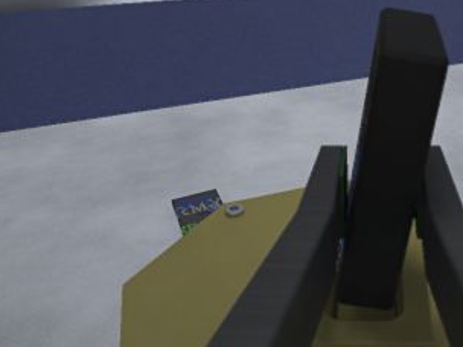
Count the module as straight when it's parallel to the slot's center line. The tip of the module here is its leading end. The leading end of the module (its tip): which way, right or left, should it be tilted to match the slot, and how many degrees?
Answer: Right, 9°
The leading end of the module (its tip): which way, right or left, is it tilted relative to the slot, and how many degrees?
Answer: Left, 9°
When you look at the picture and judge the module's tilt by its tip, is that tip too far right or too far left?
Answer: The tip is too far left.
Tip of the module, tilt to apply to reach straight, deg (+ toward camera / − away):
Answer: 4°
